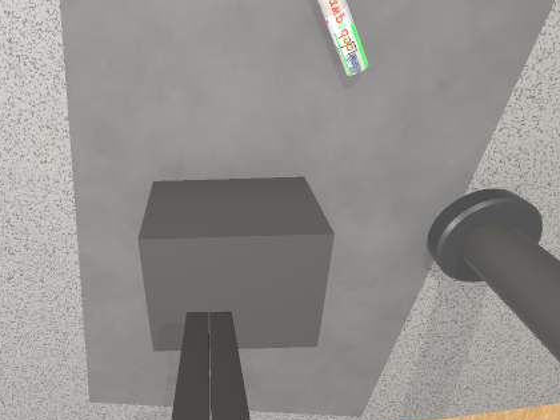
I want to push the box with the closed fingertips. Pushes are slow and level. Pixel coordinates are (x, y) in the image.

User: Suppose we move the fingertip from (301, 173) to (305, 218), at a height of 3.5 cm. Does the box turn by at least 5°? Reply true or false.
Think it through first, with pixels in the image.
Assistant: In the image, it goes mostly down.
The center of mass is at (231, 260). Projected to the push's height, it's at (231, 253).
The push's line passes right of the center of mass.
Pushing down, right of the center of mass, turns it clockwise.
Answer: true
